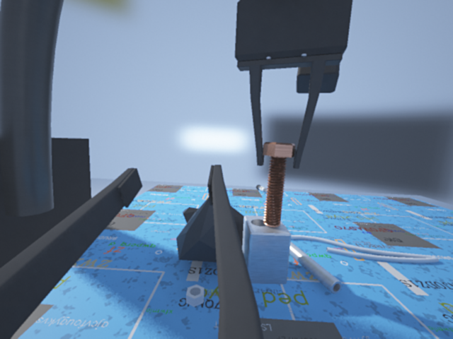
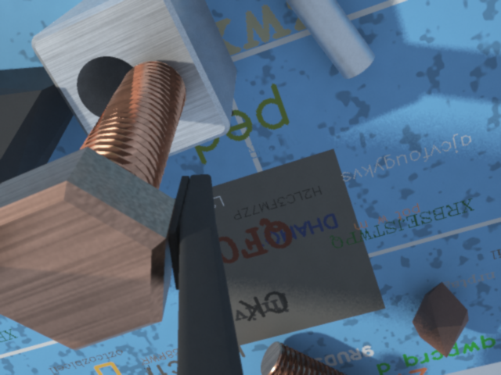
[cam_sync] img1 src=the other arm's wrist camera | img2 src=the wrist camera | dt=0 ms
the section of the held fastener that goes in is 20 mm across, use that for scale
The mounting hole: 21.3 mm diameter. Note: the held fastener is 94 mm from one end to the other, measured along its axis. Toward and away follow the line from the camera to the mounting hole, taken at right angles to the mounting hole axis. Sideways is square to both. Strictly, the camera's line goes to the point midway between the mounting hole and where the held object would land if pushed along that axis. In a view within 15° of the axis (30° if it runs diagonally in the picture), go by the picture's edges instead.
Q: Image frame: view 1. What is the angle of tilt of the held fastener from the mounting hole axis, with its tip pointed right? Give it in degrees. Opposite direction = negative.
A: -1
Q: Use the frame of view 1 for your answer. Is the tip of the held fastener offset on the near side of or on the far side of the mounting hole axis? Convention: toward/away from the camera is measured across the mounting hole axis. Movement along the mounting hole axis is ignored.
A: near side
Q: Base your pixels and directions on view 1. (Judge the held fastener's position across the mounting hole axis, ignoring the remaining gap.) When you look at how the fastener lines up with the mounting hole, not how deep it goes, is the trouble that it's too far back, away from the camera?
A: No
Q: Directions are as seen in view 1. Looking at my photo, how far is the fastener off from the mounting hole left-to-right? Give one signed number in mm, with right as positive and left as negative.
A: +14.1 mm
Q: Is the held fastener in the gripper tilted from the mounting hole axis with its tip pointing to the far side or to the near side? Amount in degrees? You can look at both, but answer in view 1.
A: 0 degrees
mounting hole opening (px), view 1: [259, 222]
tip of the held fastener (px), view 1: [271, 223]
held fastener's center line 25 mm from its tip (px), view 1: [273, 203]
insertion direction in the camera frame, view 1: [-0.05, 0.99, 0.14]
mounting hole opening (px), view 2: [110, 89]
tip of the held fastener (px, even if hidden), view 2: [155, 90]
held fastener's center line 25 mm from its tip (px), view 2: [141, 121]
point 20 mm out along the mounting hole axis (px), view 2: [94, 113]
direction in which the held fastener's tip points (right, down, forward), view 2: [0.01, -0.49, 0.87]
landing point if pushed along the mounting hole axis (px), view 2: [155, 89]
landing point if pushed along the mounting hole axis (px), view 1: [271, 224]
